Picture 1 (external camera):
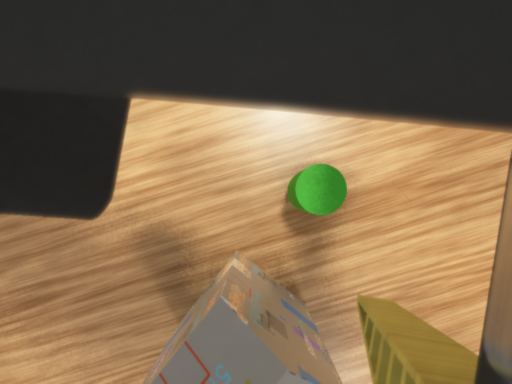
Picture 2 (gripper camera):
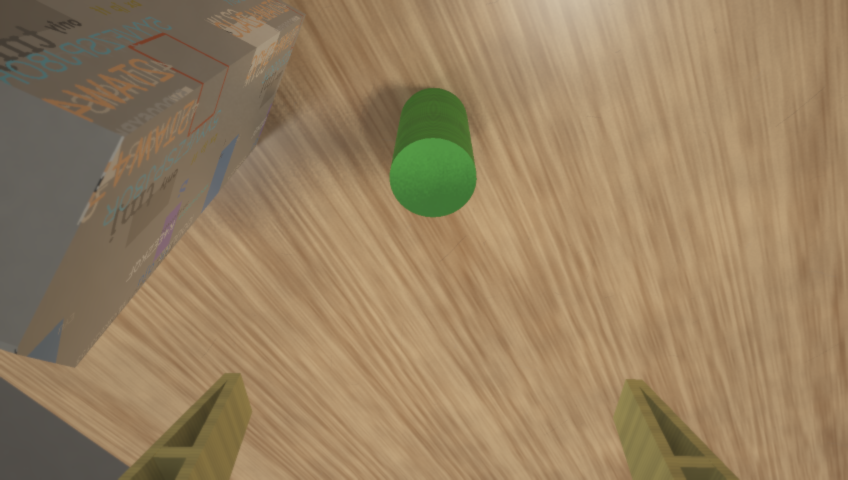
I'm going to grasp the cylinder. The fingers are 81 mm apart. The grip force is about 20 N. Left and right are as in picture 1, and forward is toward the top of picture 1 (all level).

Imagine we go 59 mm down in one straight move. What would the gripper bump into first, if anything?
Nothing
